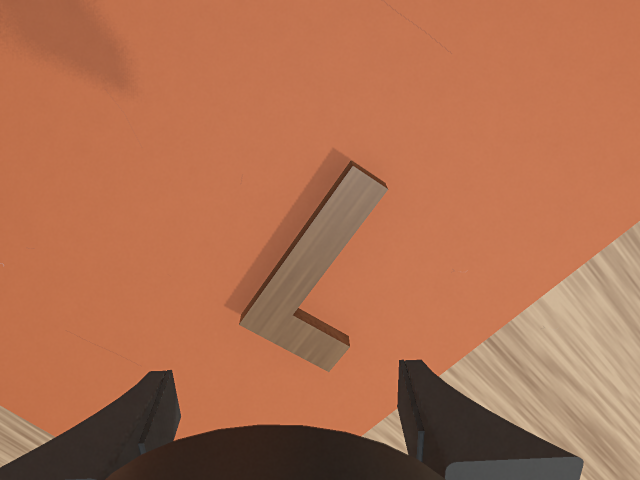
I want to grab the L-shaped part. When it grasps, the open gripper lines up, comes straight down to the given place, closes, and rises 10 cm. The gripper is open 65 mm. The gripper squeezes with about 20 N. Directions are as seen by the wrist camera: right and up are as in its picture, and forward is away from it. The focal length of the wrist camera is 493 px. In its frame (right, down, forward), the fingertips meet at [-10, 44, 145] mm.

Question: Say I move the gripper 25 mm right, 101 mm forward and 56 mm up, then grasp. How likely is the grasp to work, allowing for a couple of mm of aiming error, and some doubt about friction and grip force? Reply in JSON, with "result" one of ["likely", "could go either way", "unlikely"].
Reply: {"result": "likely"}

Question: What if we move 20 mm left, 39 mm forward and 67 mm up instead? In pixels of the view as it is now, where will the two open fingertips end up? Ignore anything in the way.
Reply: [152, 181] and [327, 174]

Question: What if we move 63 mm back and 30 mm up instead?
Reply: [66, 333] and [457, 316]

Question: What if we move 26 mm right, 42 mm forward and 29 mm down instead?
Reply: [276, 434] and [447, 426]

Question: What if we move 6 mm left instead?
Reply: [158, 393] and [379, 383]
